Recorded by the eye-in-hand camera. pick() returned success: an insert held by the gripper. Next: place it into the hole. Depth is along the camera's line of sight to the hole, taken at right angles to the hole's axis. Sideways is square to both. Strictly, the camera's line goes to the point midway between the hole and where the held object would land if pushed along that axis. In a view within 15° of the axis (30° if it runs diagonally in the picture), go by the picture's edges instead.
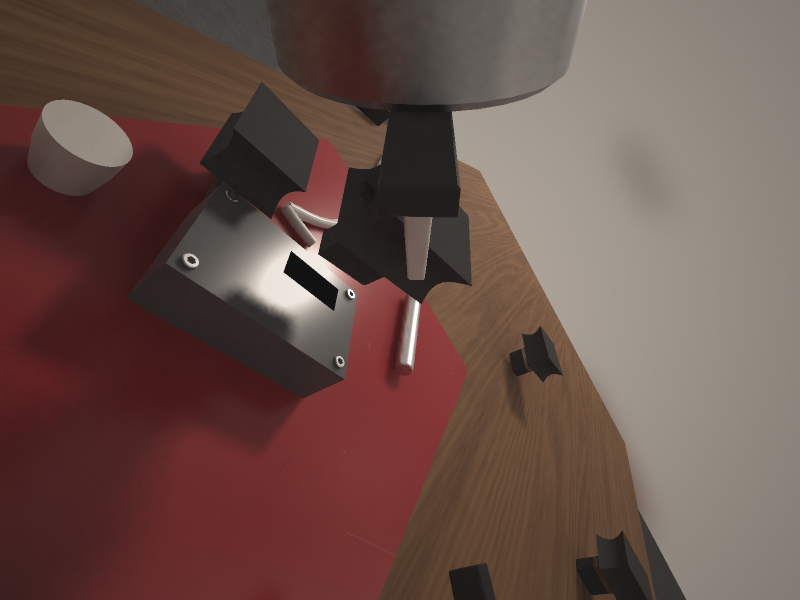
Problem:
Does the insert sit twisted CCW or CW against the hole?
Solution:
It sits twisted 8° CCW.
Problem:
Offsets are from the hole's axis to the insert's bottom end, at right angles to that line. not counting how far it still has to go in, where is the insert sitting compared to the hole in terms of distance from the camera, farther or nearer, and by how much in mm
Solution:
nearer, 5.4 mm
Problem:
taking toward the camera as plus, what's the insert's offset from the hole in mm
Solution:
+5.4 mm
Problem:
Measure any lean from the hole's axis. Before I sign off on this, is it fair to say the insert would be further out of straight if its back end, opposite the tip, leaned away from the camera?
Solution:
No
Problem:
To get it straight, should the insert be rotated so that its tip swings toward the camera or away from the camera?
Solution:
Toward the camera
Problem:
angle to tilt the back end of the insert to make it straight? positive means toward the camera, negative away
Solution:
-8°
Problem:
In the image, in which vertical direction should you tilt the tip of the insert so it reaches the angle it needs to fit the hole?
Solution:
Down
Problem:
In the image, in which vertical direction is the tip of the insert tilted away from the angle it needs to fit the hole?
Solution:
Up
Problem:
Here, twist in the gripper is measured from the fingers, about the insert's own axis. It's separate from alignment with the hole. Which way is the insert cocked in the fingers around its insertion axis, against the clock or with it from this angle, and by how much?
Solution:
Against the clock, 8°
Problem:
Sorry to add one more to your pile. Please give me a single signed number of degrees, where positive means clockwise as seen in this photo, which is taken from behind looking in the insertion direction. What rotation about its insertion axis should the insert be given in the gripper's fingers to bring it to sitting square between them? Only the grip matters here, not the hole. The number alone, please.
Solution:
8
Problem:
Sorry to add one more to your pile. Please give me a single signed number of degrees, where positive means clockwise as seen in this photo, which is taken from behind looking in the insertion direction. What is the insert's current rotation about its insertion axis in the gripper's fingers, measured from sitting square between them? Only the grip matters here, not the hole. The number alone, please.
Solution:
-8
